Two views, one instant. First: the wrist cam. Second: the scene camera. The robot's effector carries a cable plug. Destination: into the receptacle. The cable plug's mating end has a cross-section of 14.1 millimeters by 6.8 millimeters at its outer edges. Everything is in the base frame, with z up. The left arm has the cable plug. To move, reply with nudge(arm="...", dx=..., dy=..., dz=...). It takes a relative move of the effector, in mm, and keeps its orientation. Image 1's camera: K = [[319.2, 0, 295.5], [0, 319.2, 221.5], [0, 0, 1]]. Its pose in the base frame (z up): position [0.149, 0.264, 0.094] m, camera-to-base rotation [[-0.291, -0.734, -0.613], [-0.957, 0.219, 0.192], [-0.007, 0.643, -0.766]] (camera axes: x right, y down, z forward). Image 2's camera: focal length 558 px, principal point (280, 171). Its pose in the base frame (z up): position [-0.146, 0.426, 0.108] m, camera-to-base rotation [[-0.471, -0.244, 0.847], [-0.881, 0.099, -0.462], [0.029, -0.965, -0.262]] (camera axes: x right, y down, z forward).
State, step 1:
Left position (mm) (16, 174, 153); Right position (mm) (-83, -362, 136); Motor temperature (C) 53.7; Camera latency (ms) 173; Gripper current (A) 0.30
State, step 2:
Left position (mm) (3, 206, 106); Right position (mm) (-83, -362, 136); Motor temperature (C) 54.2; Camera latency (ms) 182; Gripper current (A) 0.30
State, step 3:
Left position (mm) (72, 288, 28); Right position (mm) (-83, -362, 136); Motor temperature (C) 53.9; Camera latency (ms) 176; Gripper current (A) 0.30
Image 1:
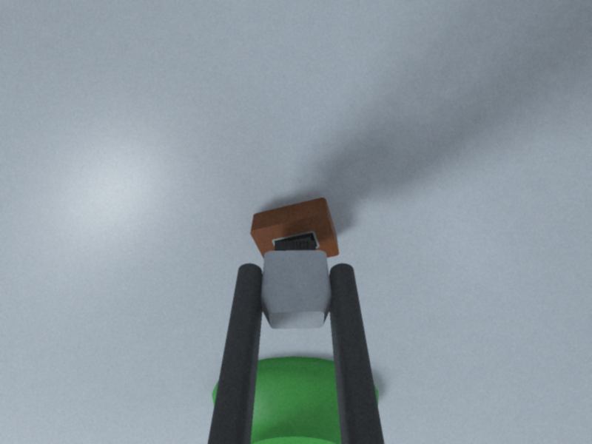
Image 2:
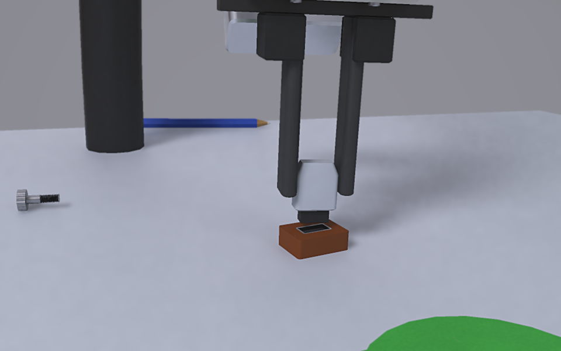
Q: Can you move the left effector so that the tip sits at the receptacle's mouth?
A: nudge(arm="left", dx=-1, dy=0, dz=-3)
